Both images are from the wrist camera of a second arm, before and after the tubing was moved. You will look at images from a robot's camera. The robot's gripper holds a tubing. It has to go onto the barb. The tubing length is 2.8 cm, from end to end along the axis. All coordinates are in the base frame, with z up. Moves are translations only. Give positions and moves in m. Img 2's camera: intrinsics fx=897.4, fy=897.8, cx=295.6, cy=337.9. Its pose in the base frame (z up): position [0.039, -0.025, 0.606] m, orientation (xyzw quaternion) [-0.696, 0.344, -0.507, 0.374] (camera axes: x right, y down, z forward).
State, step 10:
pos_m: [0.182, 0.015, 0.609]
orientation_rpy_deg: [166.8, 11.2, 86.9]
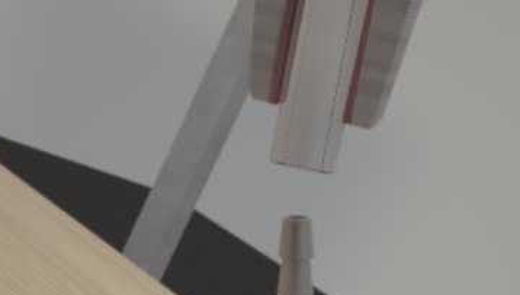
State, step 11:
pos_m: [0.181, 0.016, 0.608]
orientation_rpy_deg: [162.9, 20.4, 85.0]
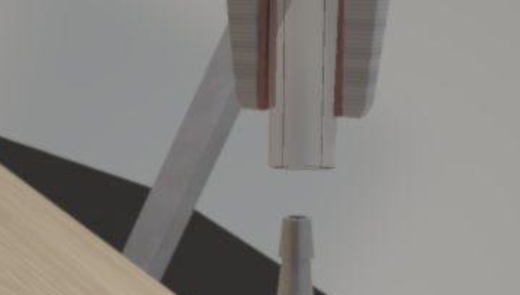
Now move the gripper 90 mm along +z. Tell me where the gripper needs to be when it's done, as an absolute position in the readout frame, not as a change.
[0.181, 0.016, 0.698]
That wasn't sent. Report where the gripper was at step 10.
[0.182, 0.015, 0.609]
